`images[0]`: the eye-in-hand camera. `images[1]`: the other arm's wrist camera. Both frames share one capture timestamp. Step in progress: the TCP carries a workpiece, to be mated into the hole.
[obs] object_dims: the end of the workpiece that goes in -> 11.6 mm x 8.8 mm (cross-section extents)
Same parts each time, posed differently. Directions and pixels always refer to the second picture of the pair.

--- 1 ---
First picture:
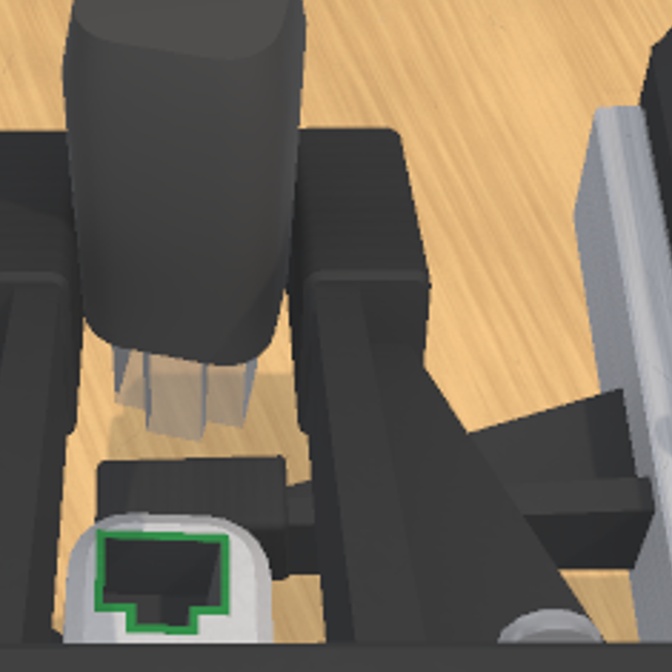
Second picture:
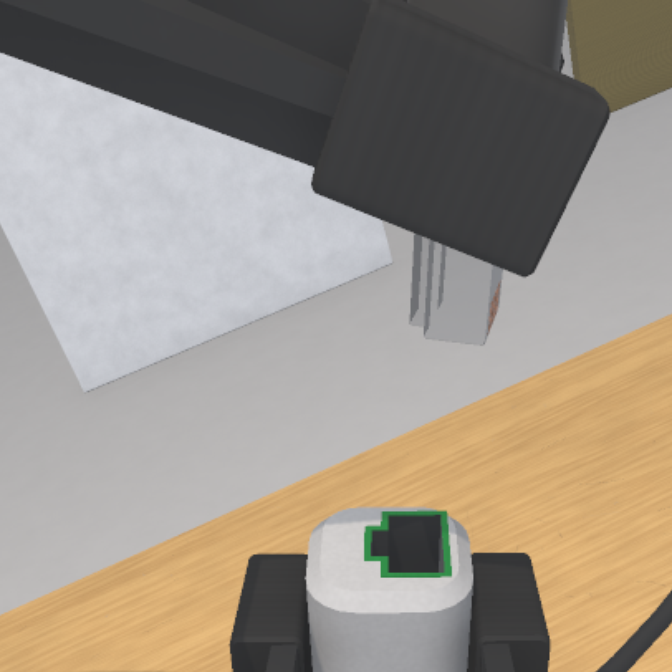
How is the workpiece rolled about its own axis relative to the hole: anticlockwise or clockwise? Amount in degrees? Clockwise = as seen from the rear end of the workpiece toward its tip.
clockwise, 13 degrees
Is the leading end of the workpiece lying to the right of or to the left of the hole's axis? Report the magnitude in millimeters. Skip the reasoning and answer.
right, 4.8 mm
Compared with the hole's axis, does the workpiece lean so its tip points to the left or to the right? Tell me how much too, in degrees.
left, 2 degrees
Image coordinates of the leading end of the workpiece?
(462, 323)

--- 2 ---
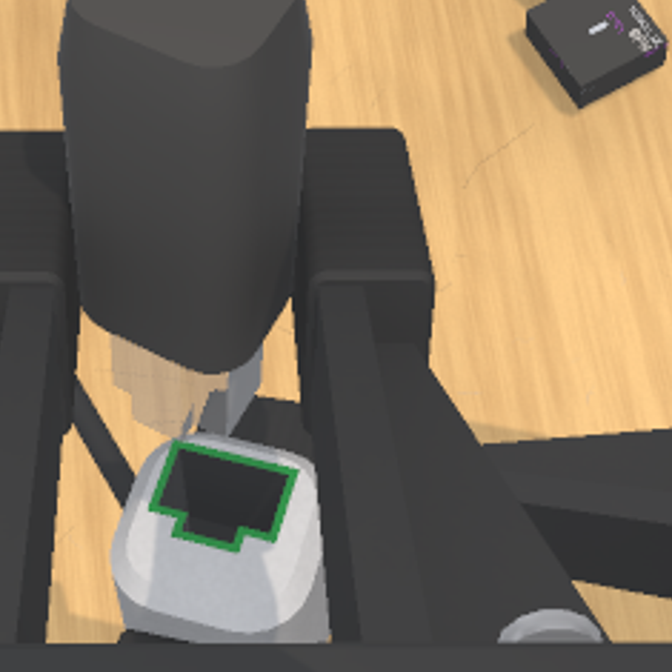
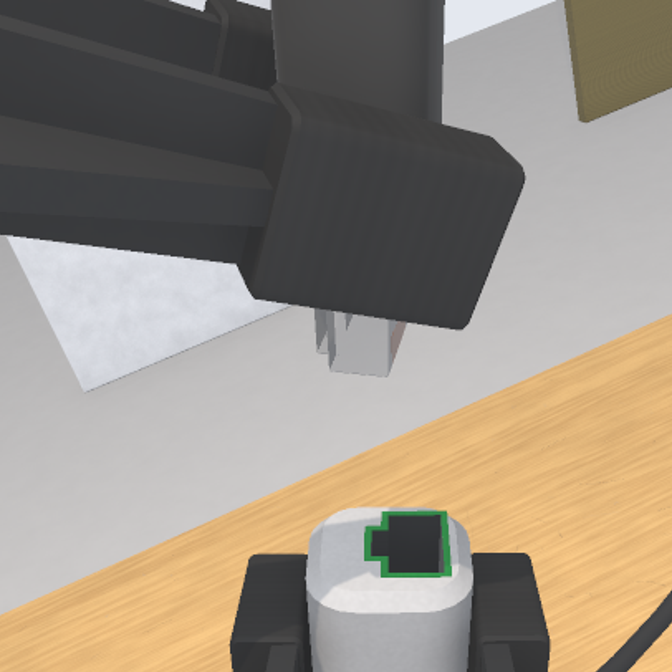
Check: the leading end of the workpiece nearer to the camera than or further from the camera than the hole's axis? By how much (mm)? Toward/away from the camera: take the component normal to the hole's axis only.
further, 0.1 mm
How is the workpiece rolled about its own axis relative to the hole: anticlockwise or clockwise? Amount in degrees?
clockwise, 11 degrees
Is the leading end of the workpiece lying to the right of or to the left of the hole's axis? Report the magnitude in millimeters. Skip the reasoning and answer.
left, 5.5 mm
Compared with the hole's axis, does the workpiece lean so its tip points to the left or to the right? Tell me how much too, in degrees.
0 degrees
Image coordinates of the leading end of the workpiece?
(369, 347)
